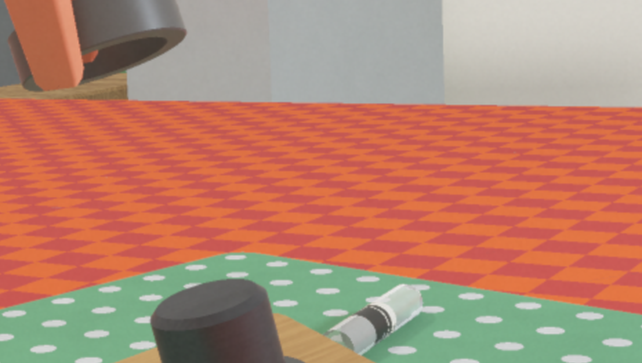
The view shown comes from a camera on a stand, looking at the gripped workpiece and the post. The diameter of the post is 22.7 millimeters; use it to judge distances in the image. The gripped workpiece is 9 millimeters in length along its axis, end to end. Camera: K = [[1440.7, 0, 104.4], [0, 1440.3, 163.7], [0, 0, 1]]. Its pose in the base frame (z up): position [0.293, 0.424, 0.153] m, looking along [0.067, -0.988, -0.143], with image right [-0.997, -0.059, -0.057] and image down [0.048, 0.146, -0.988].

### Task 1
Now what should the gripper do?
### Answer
Swing the gripped workpiece's back end 3.3° right and 18.7° to the near side, pivoting on its leading end. Move the gripped workpiece 7 mm right and 1 mm to the near side. Then push it straight on.
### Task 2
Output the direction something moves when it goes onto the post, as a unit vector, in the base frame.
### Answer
[-0.20, -0.08, -0.98]
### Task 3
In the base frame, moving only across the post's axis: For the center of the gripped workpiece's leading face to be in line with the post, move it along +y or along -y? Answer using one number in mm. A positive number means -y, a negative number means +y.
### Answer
0
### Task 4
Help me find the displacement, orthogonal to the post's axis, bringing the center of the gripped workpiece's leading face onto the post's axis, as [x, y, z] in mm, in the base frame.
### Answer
[-6.4, 0.4, 1.3]
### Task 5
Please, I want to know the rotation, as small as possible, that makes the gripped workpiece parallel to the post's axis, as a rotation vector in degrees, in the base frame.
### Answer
[-18, -5, 4]
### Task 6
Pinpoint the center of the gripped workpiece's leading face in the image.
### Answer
x=105, y=61
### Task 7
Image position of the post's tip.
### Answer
x=206, y=298
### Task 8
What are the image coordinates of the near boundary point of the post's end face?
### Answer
x=211, y=314
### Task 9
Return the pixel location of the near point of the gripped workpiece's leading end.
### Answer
x=97, y=45
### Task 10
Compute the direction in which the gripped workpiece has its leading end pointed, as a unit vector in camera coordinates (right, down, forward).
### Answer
[0.31, 0.94, -0.13]
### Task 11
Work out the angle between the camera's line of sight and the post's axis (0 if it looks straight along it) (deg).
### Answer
72.2°
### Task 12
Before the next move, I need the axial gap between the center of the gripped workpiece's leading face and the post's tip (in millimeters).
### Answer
48 mm
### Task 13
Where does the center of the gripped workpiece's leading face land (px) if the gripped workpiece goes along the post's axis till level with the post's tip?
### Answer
x=172, y=306
